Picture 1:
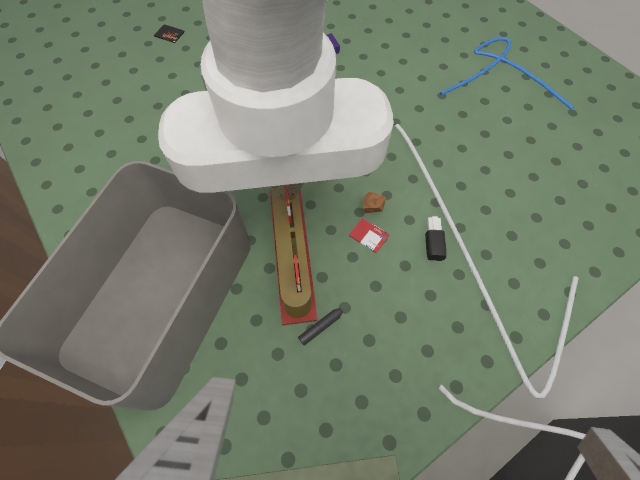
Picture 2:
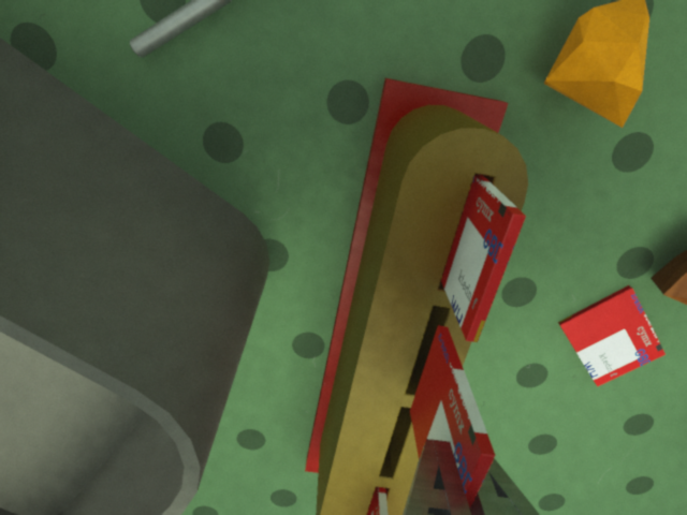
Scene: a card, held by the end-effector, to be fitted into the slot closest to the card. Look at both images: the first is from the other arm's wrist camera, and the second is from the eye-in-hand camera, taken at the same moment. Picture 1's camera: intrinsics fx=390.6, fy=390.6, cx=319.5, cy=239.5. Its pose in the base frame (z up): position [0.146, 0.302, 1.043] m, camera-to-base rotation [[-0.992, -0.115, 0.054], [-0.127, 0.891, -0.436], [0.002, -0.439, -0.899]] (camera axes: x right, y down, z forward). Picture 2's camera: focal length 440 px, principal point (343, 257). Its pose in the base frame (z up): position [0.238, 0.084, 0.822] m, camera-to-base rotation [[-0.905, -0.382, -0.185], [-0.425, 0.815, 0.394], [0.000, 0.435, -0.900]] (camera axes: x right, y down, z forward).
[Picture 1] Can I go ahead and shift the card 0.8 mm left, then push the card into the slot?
No. That move goes the wrong way. Move the card 0.8 mm right. Then slide it straight in.
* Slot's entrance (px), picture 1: (290, 214)
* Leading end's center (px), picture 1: (289, 211)
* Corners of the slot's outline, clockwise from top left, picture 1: (287, 202), (291, 202), (294, 227), (290, 227)
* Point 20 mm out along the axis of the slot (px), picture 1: (289, 202)
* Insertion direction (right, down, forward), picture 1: [0.00, 0.44, 0.90]
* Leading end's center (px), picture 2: (427, 370)
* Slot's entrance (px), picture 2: (426, 353)
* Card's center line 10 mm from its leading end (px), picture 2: (436, 404)
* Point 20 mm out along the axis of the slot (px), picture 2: (444, 420)
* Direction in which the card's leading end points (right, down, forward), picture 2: [0.00, -0.44, 0.90]
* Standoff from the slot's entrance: 6.1 mm
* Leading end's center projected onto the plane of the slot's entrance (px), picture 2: (423, 353)
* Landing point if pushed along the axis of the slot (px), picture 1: (289, 214)
